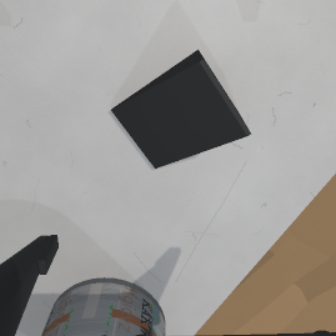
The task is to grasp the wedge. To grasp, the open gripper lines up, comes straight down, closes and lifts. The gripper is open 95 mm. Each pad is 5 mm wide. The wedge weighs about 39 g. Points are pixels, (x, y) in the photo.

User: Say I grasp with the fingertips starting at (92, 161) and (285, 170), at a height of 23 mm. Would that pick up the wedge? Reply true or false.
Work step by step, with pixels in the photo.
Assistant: Way in: clear.
Between the pads: nothing. They close 6 mm to the side of it.
Answer: false
